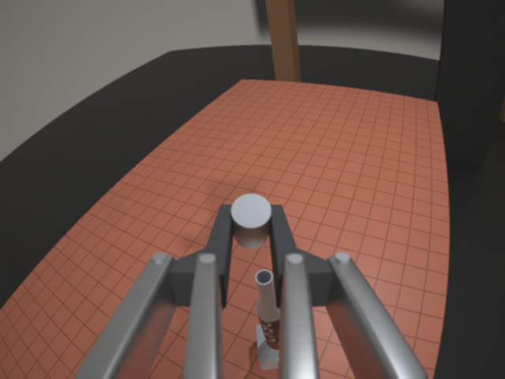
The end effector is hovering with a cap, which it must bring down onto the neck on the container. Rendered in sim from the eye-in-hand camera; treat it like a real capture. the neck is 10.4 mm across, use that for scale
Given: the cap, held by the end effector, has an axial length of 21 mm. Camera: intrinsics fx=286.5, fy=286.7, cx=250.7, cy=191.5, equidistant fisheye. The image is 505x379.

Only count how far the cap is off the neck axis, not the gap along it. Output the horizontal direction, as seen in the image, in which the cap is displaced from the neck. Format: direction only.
left
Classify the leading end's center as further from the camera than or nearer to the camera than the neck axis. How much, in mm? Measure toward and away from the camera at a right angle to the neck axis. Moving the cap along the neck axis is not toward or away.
0.3 mm further
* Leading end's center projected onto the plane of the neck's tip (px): (261, 277)
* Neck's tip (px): (263, 276)
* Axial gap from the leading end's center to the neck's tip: 39.3 mm
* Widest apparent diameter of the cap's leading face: 34 px
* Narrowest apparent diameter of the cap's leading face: 31 px
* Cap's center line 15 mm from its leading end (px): (251, 217)
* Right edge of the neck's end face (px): (272, 274)
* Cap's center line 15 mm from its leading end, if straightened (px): (246, 211)
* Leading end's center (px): (251, 233)
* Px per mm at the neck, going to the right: 1.8
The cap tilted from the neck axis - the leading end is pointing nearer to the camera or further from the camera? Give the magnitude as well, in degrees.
15° further
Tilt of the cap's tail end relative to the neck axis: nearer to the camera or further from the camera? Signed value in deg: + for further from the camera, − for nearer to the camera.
-15
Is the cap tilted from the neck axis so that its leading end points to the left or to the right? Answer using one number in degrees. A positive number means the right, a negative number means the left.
-6
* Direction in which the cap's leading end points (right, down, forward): [0.00, 0.57, 0.82]
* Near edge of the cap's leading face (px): (254, 249)
